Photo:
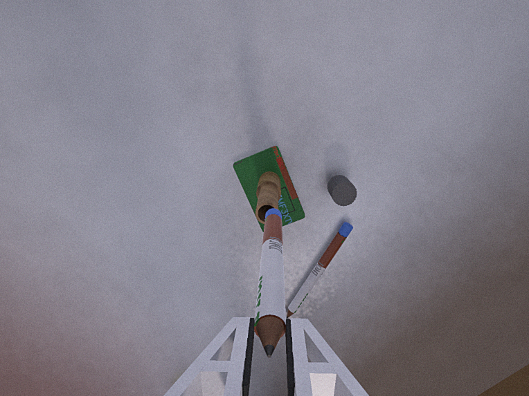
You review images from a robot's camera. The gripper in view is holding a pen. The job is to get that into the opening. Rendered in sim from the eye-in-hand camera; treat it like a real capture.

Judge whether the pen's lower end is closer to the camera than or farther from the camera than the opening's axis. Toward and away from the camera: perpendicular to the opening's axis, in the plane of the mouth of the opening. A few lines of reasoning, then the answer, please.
Leading end at (273,215), opening at (267,213)
Gap along the axis ≈ 6.7 mm
Pushed straight in, it lands at (273,211)
Its miss has a component of 2.2 px closer to the camera
Scale that way ≈ 1.66 px/mm
Offset = 2.2 / 1.66 = 1.3 mm
=> Closer

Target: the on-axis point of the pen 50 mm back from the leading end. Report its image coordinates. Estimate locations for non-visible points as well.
(272,255)

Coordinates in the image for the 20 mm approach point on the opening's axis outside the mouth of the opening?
(266,225)

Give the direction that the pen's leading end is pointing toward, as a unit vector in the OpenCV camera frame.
[0.00, -0.36, 0.93]
